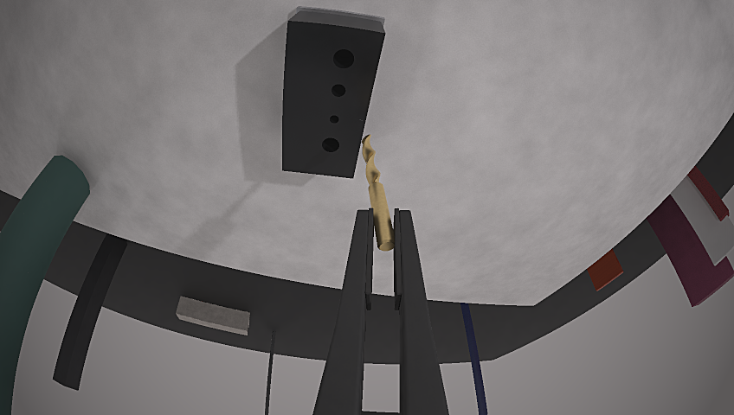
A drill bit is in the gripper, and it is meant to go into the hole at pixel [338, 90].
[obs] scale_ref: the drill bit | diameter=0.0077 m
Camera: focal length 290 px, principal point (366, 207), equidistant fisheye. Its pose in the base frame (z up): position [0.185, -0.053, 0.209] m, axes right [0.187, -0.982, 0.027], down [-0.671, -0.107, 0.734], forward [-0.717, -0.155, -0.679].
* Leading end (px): (366, 138)
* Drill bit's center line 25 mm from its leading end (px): (371, 163)
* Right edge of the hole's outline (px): (345, 90)
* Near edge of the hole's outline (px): (338, 84)
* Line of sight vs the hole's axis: 24.3°
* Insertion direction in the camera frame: [-0.03, -0.73, 0.68]
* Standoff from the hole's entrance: 18.0 mm
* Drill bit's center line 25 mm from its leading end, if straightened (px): (367, 164)
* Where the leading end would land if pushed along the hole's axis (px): (365, 123)
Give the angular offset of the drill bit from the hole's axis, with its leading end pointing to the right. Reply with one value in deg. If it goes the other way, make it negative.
-4.5
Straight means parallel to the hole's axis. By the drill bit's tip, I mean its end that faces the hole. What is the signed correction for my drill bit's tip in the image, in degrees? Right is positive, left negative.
4.5°
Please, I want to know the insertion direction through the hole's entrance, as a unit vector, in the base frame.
[0.00, 0.00, -1.00]
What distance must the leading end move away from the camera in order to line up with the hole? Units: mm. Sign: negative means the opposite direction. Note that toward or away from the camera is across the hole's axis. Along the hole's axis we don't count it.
-23.6
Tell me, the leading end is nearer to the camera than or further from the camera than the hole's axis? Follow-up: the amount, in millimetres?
23.6 mm further
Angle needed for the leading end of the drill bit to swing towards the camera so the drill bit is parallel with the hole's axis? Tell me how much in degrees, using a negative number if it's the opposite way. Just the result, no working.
1.4
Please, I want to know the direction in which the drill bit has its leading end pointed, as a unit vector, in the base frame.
[-0.04, 0.07, -1.00]
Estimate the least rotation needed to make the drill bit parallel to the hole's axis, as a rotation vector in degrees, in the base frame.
[-4, -2, 0]
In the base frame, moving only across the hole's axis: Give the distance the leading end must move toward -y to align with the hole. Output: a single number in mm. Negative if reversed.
-20.6
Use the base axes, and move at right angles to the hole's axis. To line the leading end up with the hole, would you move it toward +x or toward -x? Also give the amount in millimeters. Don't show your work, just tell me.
21.0 mm +x
